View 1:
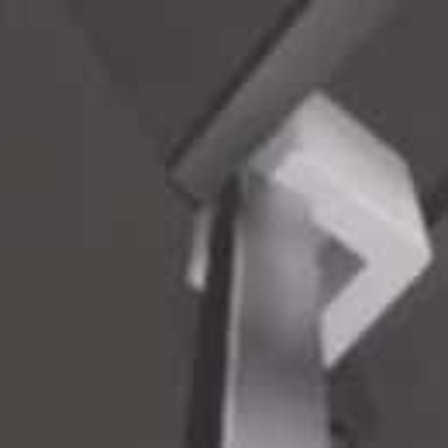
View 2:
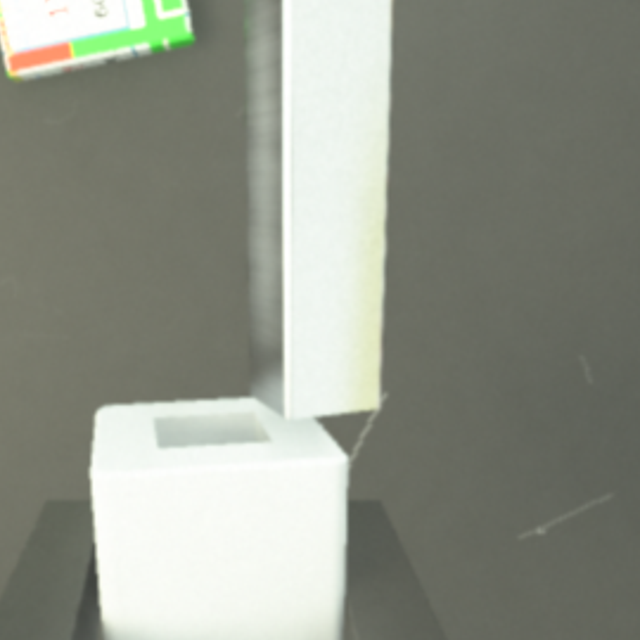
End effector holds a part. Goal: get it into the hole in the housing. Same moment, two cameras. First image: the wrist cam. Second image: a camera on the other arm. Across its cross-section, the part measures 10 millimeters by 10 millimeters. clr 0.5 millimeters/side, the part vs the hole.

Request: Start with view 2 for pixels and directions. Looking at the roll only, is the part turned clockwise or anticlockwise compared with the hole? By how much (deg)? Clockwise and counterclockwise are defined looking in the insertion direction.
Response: 12° anticlockwise
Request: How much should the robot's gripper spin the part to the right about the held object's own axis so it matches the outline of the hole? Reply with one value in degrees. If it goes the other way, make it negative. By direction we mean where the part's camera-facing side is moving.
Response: -12
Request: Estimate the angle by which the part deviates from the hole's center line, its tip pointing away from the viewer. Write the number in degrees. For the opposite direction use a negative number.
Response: 0
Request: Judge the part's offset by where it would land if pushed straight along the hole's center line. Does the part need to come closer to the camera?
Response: No.
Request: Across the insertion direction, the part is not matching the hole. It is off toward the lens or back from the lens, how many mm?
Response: Toward the lens, 1 mm.
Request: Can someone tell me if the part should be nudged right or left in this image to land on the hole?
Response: It should be nudged left.
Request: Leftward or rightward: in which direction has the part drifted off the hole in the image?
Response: Rightward
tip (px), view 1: (260, 216)
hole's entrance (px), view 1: (309, 268)
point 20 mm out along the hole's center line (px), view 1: (313, 341)
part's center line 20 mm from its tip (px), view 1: (258, 287)
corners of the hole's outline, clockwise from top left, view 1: (303, 212), (369, 262), (314, 321), (249, 274)
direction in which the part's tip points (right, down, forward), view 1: [0.00, -0.53, 0.85]
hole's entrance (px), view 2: (209, 429)
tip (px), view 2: (312, 400)
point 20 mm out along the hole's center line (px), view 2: (203, 227)
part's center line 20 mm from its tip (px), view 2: (314, 190)
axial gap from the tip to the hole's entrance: 3 mm
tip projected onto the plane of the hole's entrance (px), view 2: (312, 430)
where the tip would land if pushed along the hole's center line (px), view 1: (260, 207)
